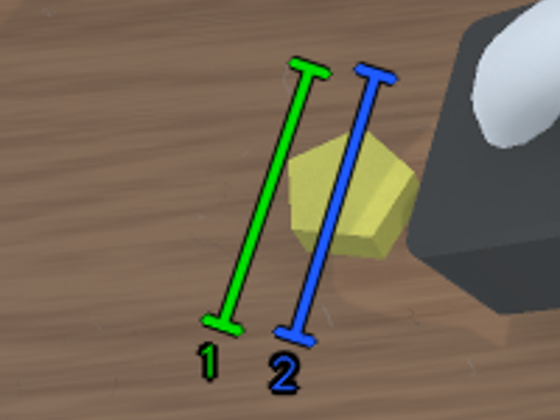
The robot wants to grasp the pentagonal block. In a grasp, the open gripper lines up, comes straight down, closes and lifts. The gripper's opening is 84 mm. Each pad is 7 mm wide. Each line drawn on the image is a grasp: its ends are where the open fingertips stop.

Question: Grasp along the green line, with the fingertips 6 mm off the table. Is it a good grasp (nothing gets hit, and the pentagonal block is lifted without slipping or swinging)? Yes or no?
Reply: No
